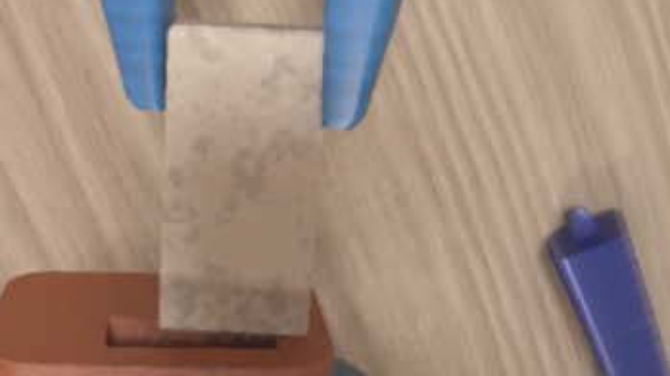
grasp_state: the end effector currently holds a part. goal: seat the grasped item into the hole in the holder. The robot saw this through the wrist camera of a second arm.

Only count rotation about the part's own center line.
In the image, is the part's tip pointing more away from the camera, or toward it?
Away
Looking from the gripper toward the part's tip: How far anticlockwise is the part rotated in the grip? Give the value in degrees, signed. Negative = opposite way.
16
